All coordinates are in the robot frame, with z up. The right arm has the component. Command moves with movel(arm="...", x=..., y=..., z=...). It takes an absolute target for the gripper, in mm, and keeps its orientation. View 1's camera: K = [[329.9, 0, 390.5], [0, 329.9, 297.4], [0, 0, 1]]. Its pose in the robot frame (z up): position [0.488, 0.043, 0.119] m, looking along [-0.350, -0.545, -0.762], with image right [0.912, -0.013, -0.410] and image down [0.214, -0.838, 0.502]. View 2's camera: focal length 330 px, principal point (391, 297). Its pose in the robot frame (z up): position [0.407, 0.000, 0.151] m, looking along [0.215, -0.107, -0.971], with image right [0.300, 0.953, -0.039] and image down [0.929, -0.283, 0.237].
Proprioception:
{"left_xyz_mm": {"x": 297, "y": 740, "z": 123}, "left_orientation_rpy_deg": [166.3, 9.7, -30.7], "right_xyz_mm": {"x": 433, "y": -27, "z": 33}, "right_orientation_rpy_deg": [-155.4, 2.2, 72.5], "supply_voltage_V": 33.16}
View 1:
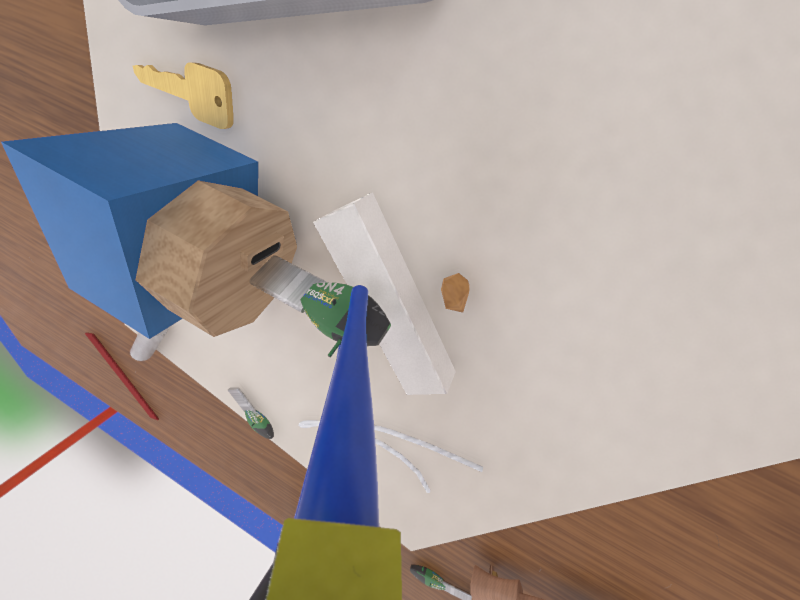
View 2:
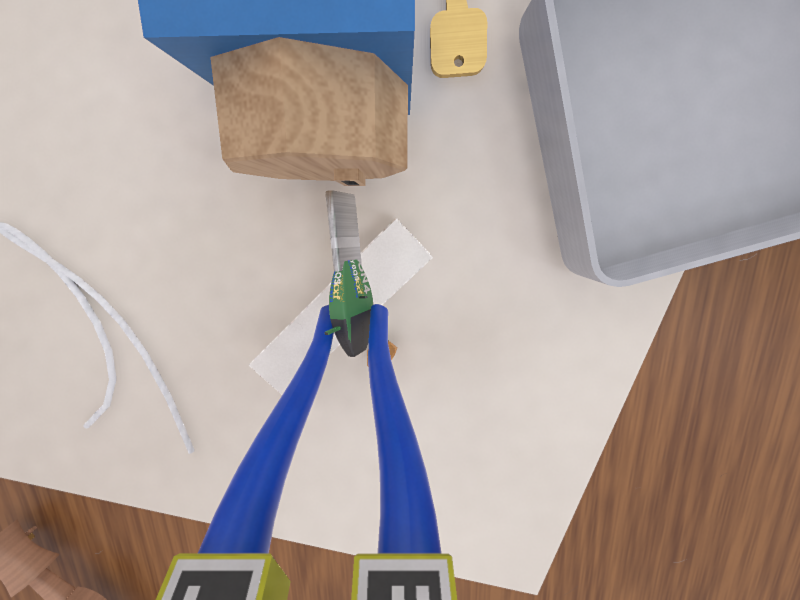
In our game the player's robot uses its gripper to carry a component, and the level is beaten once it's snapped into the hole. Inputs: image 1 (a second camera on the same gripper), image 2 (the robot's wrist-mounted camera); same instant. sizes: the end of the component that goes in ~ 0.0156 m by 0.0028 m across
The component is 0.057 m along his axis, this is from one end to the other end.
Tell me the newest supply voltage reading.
33.16 V

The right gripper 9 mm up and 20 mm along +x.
movel(arm="right", x=453, y=-27, z=42)
